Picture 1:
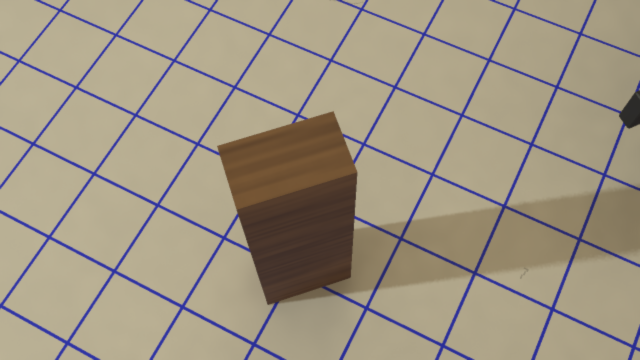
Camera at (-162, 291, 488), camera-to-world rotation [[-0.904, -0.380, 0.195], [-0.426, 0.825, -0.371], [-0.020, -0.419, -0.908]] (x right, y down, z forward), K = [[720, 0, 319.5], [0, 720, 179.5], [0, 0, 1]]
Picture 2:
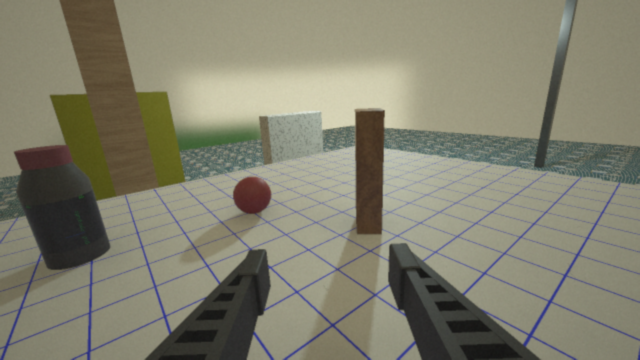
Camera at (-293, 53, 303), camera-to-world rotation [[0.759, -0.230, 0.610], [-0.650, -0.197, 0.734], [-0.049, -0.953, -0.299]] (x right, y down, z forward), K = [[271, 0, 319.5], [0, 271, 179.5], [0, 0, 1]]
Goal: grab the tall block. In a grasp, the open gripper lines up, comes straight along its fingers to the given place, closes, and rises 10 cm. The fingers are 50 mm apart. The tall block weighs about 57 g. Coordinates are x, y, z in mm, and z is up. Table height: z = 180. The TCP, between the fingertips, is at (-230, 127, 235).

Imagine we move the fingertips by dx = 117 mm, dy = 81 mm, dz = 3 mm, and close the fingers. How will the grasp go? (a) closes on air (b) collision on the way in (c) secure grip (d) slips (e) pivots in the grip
c
